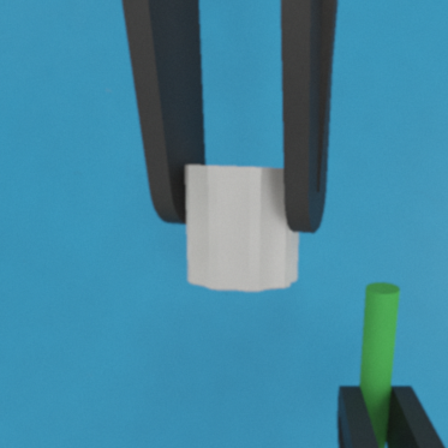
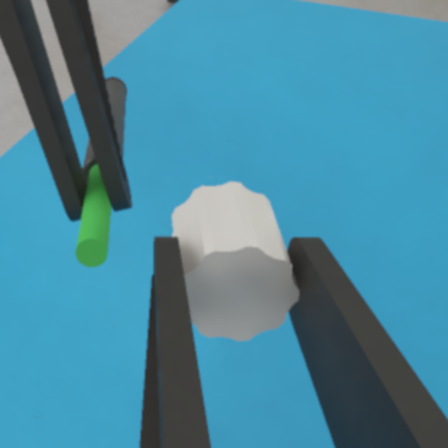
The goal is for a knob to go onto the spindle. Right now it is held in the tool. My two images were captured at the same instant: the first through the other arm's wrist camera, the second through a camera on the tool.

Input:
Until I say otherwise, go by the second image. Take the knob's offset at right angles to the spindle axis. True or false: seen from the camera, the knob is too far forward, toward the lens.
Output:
True

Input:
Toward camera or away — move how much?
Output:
5.8 mm away from the camera.

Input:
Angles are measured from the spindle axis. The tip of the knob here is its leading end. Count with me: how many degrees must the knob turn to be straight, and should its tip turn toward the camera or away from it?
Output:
9 degrees, away from the camera.

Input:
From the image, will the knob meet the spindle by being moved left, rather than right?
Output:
Yes

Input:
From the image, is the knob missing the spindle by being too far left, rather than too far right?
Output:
No
